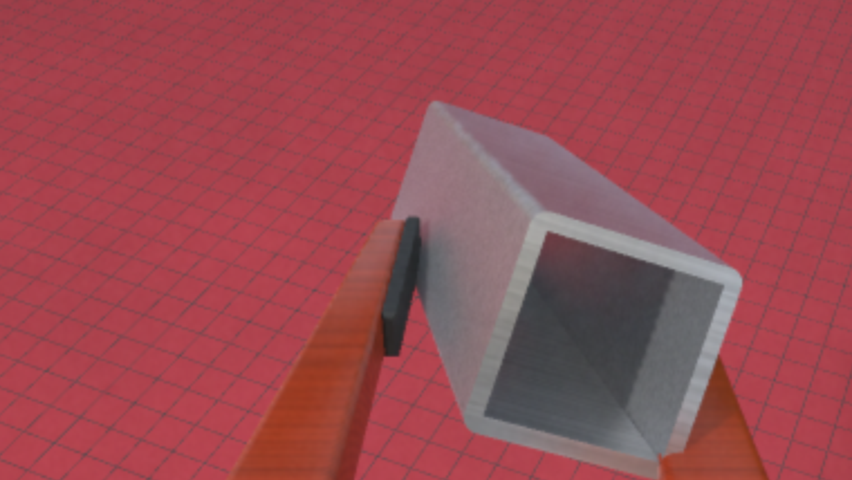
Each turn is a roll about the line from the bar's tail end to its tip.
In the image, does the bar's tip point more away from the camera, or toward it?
Away

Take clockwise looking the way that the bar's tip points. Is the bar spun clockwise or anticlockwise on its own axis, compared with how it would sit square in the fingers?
Clockwise
